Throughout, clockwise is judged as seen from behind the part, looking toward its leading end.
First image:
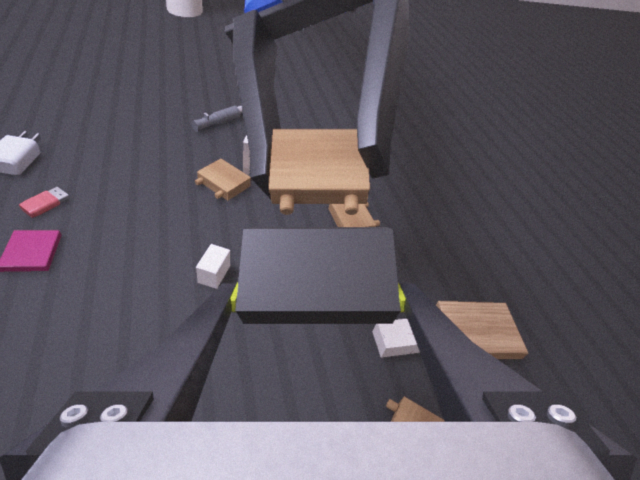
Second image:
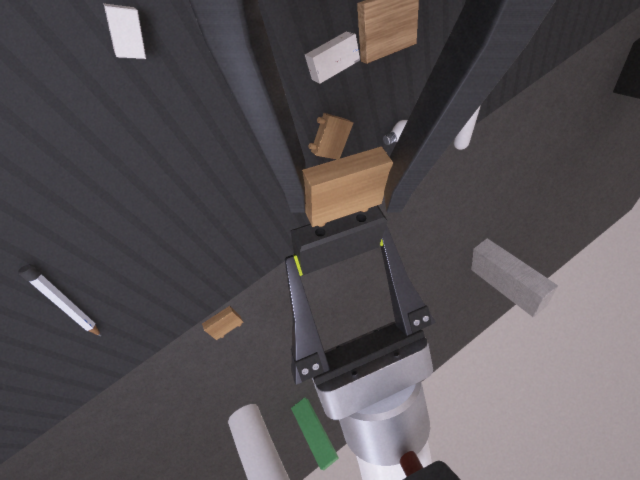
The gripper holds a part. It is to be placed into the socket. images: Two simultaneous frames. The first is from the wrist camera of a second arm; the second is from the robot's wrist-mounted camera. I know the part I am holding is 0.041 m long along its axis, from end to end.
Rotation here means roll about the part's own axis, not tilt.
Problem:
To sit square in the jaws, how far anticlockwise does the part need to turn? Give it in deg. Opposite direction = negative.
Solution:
-22

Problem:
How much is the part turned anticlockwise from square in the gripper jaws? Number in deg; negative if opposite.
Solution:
22
